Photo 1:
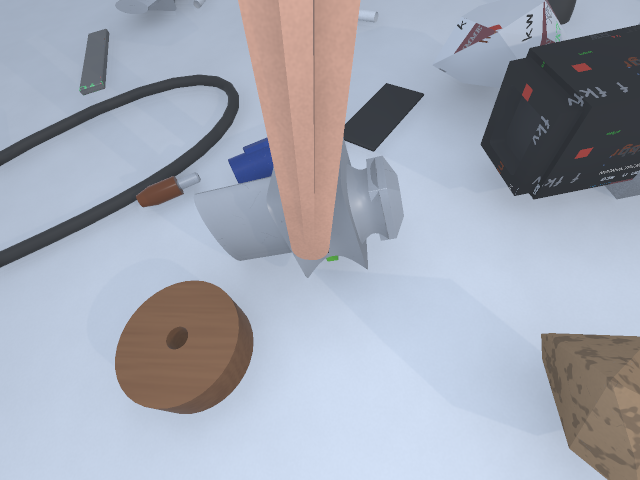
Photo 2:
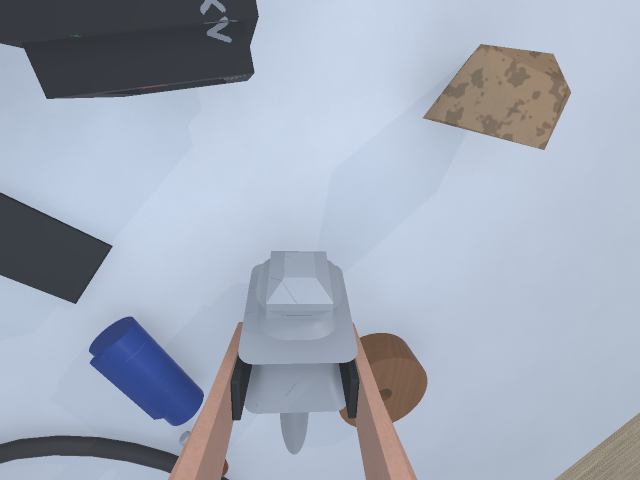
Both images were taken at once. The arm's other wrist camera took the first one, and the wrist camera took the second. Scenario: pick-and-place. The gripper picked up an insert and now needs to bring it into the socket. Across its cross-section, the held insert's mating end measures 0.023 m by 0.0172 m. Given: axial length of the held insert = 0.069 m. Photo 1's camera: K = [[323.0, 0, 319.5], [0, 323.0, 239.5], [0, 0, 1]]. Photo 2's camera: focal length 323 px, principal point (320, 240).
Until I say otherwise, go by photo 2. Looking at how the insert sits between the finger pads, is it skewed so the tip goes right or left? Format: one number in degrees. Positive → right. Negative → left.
1

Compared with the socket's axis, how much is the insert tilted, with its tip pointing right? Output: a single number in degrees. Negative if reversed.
8

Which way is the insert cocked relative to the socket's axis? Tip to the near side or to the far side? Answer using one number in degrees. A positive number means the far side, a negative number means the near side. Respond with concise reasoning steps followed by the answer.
Tip at (299, 264)
50 mm back along its center line: (295, 373)
If it were straight, that would be at (321, 389)
The difference has a component of 19.7 px to the far side
At about 2.3 px/mm, that's 19.7 / 2.3 = 8.6 mm
Its rear end leans asin(8.6 / 50) = 10° that way, so its tip points to the near side
Answer: -10

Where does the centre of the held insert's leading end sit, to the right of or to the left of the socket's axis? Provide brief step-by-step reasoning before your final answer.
Tip at (299, 264), socket at (175, 87)
Gap along the axis ≈ 47.0 mm
Pushed straight in, it lands at (267, 75)
Its miss has a component of 92.8 px right
Scale that way ≈ 4.87 px/mm
Offset = 92.8 / 4.87 = 19.1 mm
Answer: right

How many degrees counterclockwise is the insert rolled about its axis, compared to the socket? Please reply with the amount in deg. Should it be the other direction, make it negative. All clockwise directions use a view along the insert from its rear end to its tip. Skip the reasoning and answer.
10

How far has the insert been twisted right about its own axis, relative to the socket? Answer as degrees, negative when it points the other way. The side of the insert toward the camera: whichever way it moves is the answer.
-10

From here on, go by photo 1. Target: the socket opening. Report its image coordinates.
(512, 132)

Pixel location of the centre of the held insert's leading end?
(400, 195)

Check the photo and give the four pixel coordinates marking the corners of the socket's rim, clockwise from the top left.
(511, 83), (542, 118), (512, 177), (489, 142)

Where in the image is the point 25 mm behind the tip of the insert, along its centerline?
(329, 209)

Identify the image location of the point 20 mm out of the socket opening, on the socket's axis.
(458, 143)

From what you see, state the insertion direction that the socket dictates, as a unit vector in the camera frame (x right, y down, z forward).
[0.98, -0.20, -0.03]

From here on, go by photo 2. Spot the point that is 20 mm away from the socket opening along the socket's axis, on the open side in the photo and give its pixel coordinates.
(202, 181)

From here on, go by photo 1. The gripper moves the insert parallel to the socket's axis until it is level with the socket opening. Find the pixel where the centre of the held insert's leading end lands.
(540, 167)
